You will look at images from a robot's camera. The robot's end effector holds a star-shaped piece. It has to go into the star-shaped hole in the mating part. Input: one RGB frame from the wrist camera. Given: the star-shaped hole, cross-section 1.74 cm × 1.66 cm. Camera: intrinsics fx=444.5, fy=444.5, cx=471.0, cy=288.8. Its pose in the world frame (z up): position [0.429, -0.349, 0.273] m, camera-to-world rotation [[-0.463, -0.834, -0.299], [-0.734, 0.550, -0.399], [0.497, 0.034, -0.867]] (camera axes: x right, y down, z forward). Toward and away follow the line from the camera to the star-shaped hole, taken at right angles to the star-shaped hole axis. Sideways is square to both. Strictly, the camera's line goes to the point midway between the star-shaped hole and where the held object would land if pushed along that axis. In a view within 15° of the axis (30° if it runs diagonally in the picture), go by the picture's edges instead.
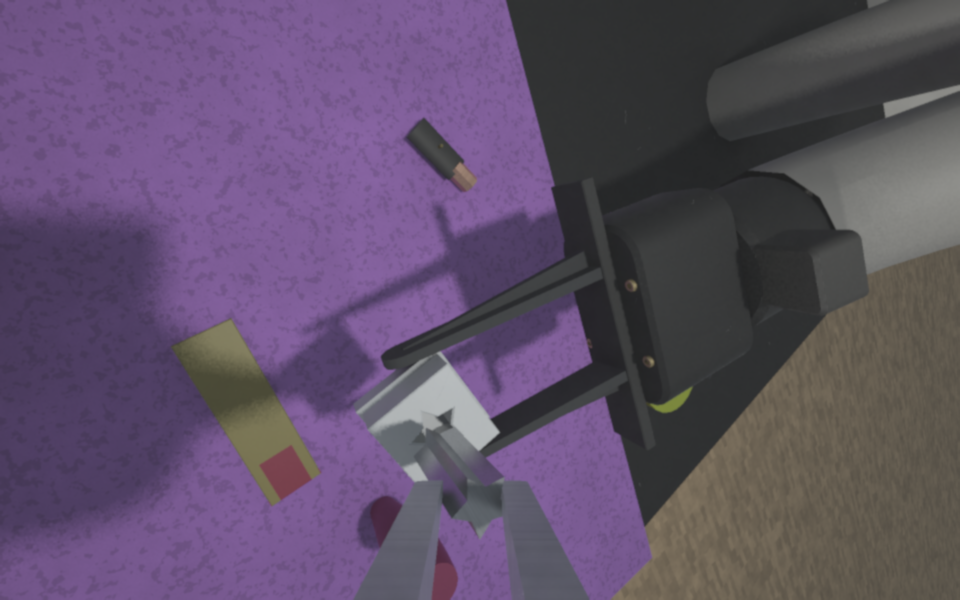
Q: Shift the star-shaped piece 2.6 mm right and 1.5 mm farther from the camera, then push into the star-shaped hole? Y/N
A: No. Tilt the star-shaped piece's tail end 3° left and 5° farther from the camera, pivoting on its tip. Roll it 8° counterclockwise, as seen from its tail end. Then make that move, and slide it straight in.
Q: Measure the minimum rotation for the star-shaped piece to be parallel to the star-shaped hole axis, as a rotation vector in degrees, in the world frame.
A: [-3, -5, 1]
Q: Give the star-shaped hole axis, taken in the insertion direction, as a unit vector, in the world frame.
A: [0.00, -0.19, -0.98]
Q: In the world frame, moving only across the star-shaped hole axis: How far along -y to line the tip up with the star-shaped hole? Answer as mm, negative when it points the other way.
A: 2.6
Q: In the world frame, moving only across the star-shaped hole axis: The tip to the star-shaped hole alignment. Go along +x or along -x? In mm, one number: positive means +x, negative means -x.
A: -1.6
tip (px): (438, 447)
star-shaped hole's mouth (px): (437, 431)
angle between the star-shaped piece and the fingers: 21°
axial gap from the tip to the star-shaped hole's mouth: 10.9 mm
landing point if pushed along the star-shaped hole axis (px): (428, 432)
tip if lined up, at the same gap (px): (447, 446)
